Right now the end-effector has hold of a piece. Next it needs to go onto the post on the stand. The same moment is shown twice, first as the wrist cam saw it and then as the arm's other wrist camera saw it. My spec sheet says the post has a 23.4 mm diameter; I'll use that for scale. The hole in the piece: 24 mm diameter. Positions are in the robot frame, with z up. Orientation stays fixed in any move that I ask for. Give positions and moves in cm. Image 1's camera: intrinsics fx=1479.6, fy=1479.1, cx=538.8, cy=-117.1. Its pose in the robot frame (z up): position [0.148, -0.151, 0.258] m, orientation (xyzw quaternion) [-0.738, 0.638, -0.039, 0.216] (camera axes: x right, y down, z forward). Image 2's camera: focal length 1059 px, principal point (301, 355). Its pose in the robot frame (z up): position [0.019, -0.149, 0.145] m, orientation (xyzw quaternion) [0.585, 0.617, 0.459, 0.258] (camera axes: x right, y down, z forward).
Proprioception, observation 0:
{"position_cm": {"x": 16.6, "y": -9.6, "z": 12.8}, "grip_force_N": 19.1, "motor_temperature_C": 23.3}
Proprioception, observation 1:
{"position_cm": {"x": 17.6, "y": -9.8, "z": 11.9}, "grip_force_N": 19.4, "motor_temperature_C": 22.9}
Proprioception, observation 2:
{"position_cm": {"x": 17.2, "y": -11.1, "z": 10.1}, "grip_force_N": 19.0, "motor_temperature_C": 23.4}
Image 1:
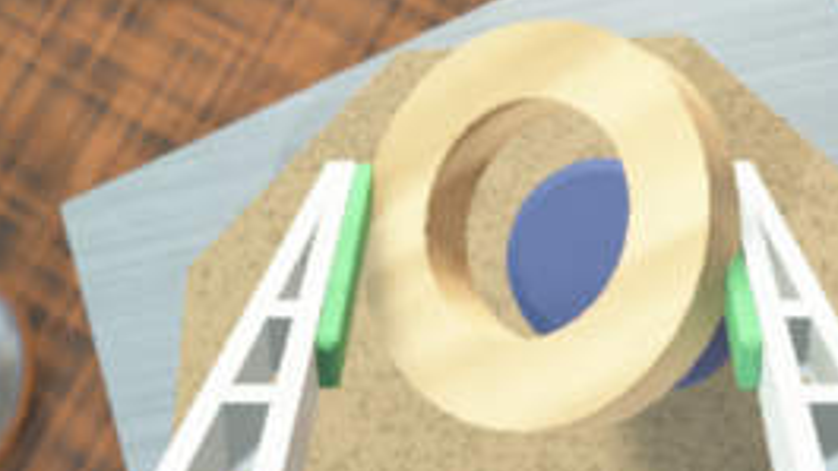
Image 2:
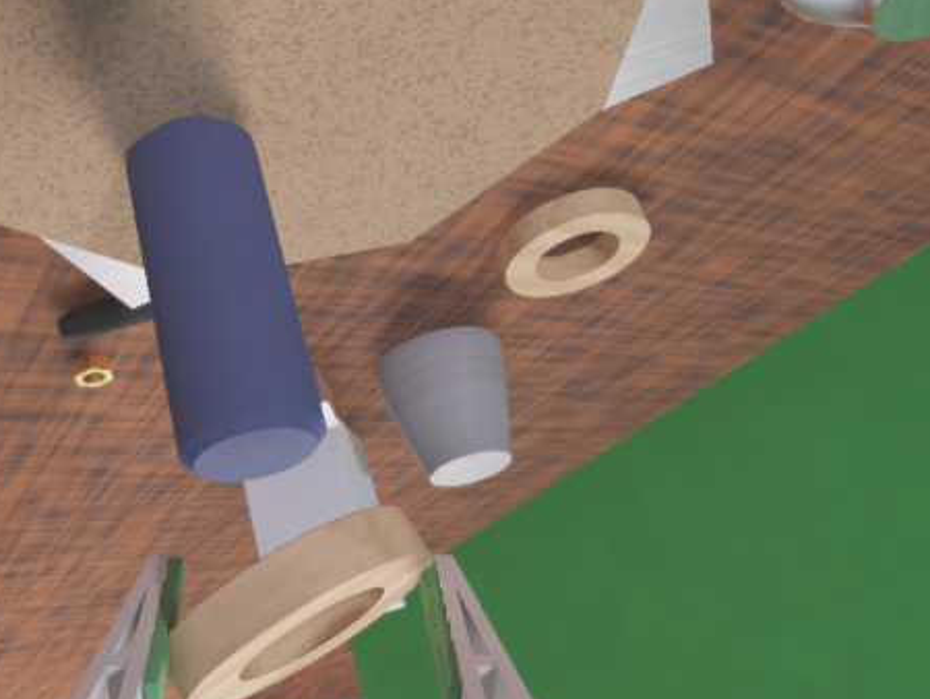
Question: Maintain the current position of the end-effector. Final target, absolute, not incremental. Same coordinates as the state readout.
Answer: {"x": 17.2, "y": -11.1, "z": 10.1}
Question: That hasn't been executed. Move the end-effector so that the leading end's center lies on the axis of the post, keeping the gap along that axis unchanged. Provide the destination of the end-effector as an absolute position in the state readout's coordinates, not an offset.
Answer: {"x": 17.2, "y": -11.1, "z": 10.1}
